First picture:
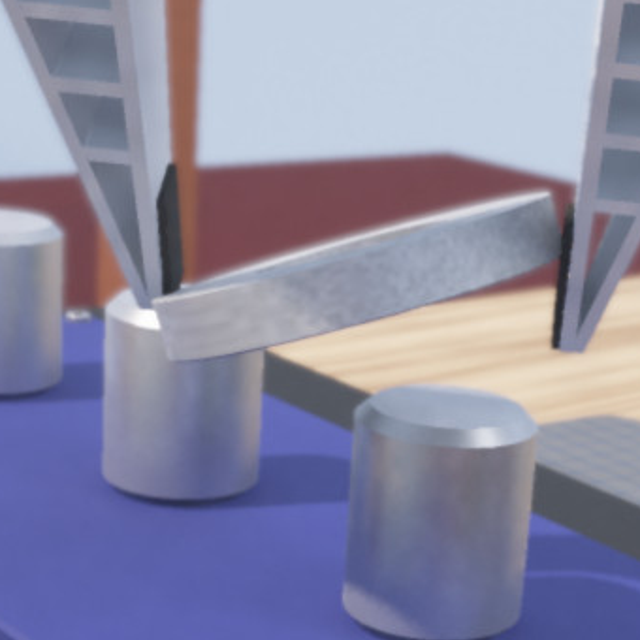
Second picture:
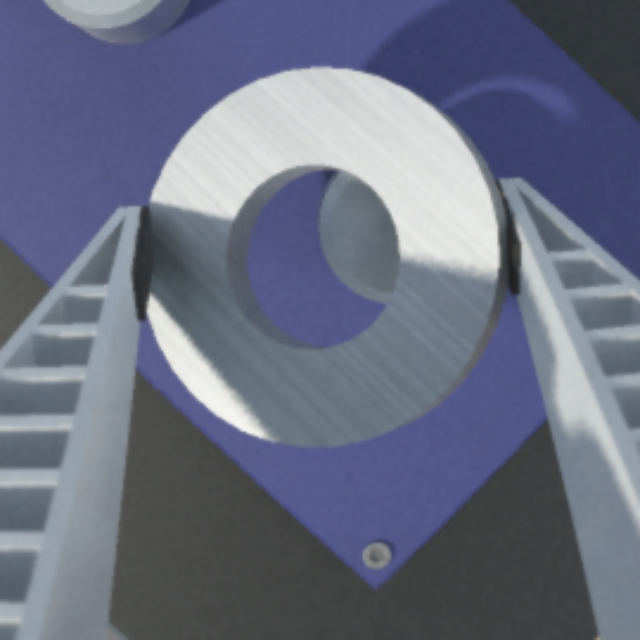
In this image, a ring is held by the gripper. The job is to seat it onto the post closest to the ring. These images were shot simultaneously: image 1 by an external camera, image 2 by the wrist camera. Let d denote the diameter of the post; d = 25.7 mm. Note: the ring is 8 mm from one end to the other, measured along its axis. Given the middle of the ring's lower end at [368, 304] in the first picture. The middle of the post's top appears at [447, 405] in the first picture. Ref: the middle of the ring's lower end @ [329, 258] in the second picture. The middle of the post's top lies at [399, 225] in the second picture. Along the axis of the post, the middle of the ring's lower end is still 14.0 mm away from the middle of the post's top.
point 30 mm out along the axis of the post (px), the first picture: [465, 190]
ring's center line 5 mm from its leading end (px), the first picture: [358, 268]
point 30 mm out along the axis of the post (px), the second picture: [415, 236]
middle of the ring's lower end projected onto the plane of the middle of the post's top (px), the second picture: [327, 251]
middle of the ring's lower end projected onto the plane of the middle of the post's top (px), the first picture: [362, 404]
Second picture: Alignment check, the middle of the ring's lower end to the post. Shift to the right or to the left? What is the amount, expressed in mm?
right, 11.4 mm
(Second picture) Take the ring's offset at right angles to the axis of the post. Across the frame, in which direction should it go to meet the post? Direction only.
right
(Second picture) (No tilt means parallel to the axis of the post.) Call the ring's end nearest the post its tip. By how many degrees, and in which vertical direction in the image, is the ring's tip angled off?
5° down
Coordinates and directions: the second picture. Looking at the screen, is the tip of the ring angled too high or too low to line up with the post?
Too low
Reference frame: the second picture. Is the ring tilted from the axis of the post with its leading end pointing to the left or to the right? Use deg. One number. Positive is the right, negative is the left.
20
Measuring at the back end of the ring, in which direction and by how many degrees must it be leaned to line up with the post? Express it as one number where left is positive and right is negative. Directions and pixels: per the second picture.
-20°
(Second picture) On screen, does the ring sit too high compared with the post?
No
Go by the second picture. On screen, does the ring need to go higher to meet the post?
Yes
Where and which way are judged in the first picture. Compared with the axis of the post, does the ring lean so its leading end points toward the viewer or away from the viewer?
toward
